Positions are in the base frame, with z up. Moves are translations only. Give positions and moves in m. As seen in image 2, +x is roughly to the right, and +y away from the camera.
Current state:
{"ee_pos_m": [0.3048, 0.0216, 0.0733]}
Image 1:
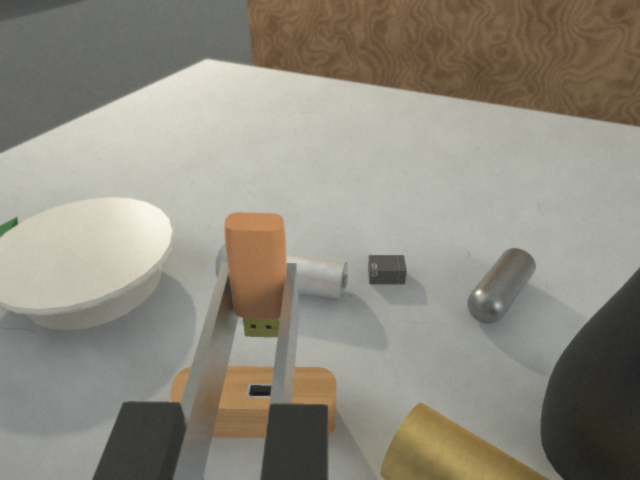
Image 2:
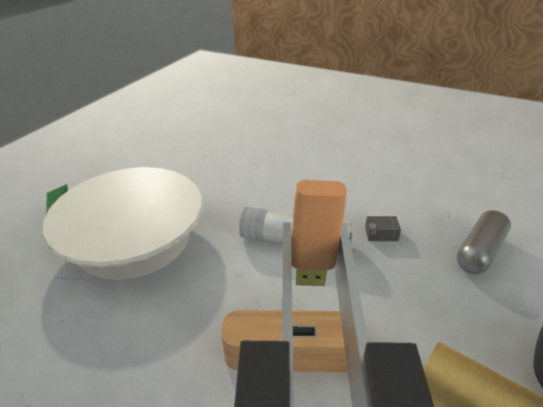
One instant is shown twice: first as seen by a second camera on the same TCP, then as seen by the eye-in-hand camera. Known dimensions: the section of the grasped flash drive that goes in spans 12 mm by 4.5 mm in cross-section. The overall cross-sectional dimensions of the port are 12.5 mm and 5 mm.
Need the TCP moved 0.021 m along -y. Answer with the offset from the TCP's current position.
[0.0000, -0.0210, 0.0000]
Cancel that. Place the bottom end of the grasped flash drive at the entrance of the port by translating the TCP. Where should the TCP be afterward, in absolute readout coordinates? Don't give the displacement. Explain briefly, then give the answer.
Now at [0.3048, 0.0216, 0.0733]
Move by [-0.0023, 0.0019, -0.0360]
x: 0.3048 - 0.0023 = 0.3025
y: 0.0216 + 0.0019 = 0.0235
z: 0.0733 - 0.0360 = 0.0373
So: [0.3025, 0.0235, 0.0373]
